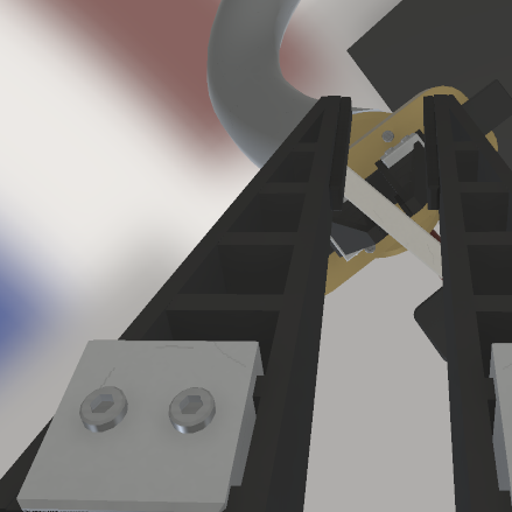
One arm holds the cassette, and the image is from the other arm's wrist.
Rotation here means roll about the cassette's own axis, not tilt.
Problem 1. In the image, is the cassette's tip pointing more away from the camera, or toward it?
Toward
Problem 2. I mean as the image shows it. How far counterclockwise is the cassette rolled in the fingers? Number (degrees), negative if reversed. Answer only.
13
